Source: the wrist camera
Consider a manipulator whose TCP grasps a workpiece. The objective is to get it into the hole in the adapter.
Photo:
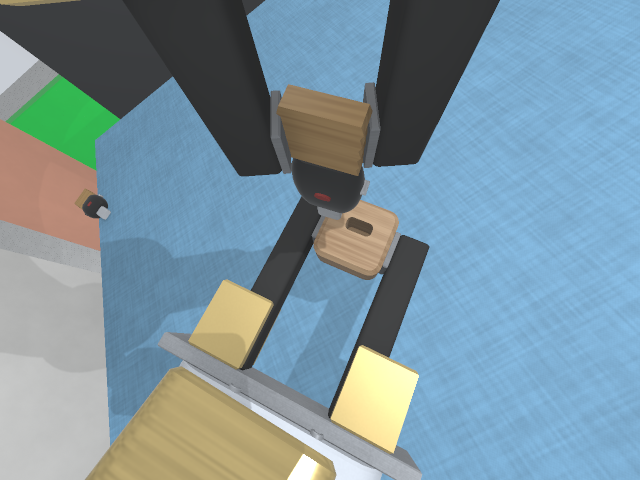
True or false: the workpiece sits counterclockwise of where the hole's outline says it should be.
True.

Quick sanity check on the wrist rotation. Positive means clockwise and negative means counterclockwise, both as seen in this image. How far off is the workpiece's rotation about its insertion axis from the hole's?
-5°

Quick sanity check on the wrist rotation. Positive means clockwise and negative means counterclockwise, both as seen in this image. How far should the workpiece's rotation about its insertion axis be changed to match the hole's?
5°

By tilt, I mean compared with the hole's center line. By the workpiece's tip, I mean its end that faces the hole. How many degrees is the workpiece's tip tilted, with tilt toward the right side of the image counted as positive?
-2°

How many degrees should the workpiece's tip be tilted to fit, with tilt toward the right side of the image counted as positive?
2°

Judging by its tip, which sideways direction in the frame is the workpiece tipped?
Left

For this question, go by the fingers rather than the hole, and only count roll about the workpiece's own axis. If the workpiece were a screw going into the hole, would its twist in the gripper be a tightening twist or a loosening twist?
It would be a tightening twist of 22 degrees.

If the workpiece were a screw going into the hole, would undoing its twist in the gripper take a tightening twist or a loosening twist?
It would take a loosening twist of 22 degrees.

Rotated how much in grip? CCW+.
-22°

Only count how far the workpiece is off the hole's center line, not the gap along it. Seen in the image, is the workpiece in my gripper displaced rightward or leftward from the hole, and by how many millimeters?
Leftward, 13 mm

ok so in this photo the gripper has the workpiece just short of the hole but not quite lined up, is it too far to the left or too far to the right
too far to the left

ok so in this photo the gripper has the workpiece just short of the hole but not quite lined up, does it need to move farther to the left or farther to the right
farther to the right

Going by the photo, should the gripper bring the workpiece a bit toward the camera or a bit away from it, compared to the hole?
A bit toward the camera, 7 mm.

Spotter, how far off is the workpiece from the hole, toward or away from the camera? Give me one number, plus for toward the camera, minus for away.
-7 mm

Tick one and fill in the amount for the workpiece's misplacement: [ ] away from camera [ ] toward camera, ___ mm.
Away from camera, 7 mm
